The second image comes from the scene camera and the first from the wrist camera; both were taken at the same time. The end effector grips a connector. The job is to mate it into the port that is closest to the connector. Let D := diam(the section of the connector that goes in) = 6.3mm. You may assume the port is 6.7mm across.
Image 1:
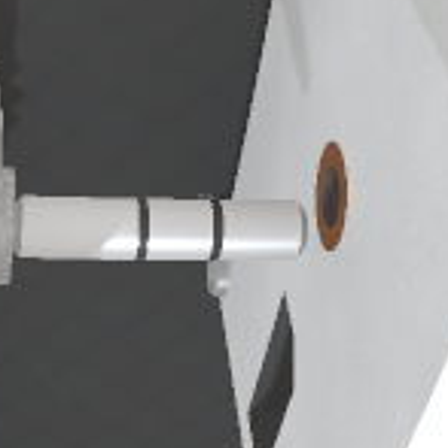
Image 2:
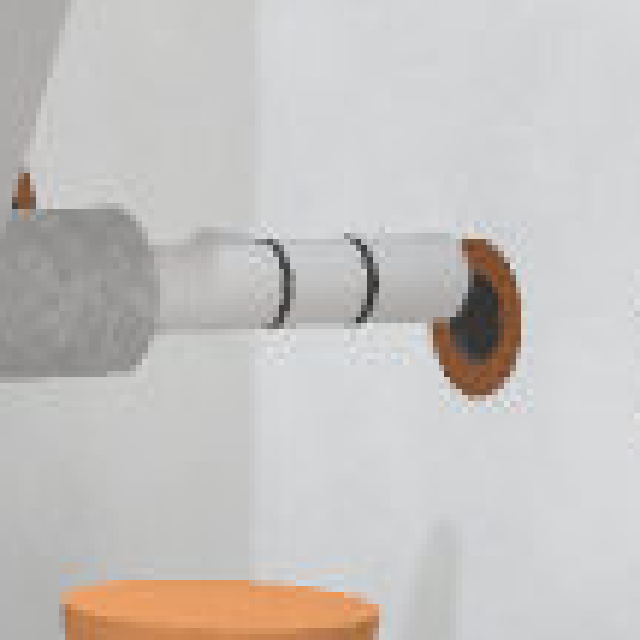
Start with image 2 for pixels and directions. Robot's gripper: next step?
Shift the connector 3 mm down in the image and 2 mm farther from the camera. Then push it straight in.
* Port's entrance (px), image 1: (330, 196)
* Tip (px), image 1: (302, 229)
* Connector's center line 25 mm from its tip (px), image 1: (60, 227)
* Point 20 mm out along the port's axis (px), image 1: (143, 195)
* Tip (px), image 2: (453, 276)
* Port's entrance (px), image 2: (475, 317)
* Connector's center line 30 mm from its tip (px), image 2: (113, 290)
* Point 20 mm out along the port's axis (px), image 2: (253, 327)
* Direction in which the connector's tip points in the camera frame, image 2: [0.83, -0.06, 0.56]
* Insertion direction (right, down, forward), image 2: [0.83, -0.06, 0.56]
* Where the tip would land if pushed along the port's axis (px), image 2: (490, 275)
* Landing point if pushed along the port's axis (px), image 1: (333, 229)
